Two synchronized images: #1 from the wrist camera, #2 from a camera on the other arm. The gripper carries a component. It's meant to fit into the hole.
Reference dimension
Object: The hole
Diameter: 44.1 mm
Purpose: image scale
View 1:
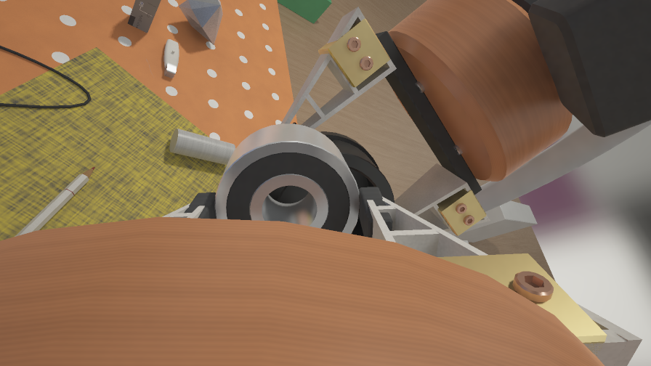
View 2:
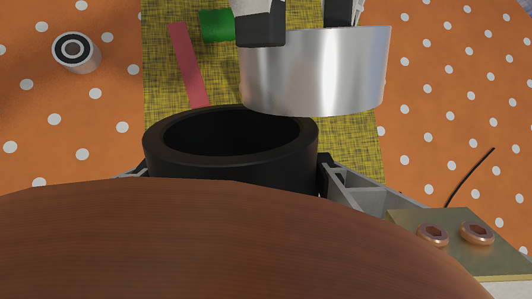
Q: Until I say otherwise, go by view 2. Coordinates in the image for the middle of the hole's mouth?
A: x=233, y=125
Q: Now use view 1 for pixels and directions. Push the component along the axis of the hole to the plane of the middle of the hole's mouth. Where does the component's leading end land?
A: x=287, y=175
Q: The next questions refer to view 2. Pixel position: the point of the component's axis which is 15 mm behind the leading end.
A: x=310, y=48
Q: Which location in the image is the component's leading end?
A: x=309, y=97
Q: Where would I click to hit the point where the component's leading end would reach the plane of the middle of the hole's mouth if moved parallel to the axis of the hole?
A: x=308, y=122
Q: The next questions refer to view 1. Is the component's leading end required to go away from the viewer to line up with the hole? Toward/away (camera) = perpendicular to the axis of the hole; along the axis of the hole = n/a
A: Yes
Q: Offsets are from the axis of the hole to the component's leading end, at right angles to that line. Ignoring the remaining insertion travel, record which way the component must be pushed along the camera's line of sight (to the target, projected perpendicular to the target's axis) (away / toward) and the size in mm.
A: Away, 22 mm
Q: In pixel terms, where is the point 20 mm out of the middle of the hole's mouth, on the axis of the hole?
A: x=338, y=243
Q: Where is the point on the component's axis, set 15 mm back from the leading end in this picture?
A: x=289, y=202
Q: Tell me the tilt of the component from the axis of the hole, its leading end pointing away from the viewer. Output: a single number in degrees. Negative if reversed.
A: -2.4
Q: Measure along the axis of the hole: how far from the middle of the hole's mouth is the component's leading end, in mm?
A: 8 mm
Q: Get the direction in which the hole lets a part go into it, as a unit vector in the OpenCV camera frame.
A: [-0.14, -0.36, 0.92]
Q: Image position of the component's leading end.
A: x=288, y=183
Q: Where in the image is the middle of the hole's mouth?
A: x=330, y=217
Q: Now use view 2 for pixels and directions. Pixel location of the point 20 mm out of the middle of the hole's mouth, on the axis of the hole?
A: x=228, y=62
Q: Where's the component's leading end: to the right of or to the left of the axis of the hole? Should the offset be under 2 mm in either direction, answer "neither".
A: Right
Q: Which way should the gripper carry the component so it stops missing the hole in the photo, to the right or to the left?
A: It should carry it to the left.
